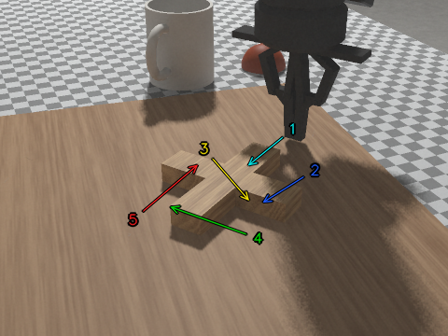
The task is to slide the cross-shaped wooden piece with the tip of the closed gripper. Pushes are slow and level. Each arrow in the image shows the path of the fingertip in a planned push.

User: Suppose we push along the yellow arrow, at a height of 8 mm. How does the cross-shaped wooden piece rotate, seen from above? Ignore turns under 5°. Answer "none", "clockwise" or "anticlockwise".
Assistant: clockwise
